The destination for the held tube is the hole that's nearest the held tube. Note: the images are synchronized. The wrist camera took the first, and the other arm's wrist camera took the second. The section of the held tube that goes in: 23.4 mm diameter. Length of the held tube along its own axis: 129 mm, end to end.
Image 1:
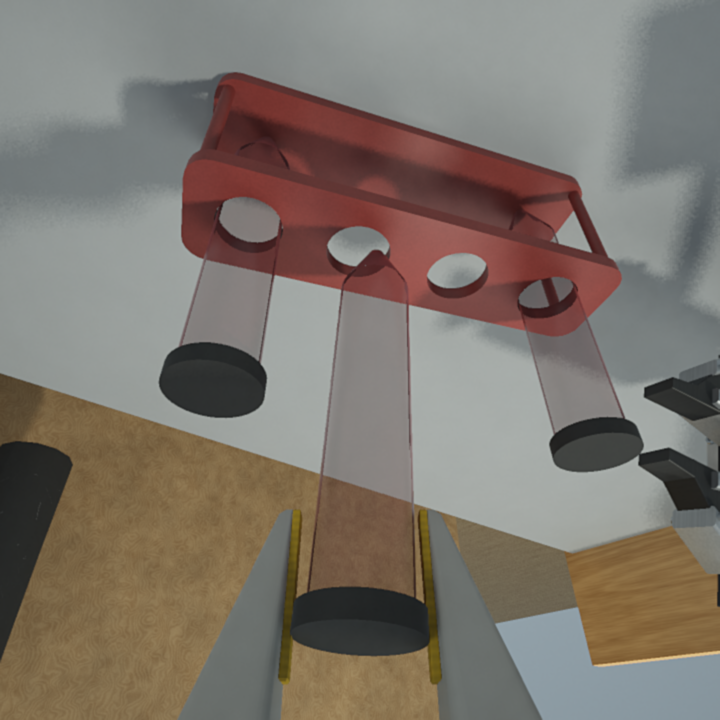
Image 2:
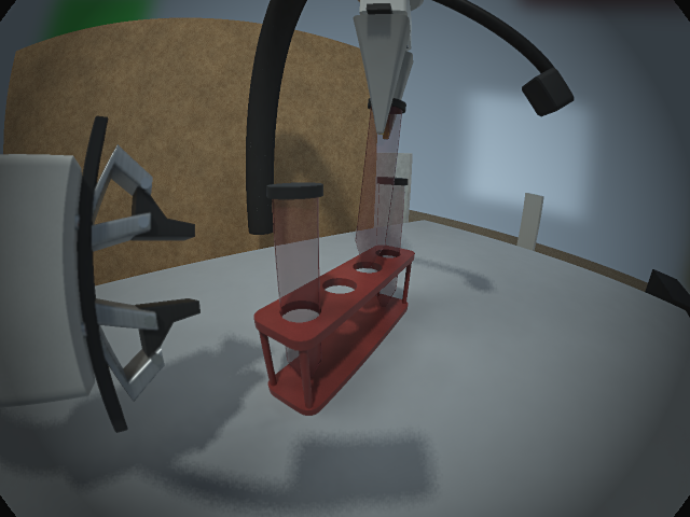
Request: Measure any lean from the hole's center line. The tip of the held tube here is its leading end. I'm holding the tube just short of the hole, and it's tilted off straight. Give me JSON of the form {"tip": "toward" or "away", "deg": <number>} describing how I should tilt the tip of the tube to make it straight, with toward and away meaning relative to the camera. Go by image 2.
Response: {"tip": "away", "deg": 2.0}
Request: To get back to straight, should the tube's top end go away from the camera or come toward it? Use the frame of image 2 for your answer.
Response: Toward
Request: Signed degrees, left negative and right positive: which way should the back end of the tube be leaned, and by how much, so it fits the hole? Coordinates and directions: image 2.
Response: -4.8°
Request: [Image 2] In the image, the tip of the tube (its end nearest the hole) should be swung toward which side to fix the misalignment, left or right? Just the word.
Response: right
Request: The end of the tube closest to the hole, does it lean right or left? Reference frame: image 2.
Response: It leans left.
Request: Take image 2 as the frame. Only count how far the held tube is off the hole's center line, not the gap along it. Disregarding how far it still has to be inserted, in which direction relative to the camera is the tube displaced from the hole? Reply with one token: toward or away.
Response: toward
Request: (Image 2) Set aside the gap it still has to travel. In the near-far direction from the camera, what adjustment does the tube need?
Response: Move it farther from the camera.
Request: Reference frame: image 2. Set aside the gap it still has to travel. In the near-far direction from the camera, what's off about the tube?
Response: It's too near the camera.
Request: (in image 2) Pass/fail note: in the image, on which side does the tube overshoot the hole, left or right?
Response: Left
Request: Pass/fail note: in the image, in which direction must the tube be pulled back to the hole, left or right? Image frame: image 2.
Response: Right
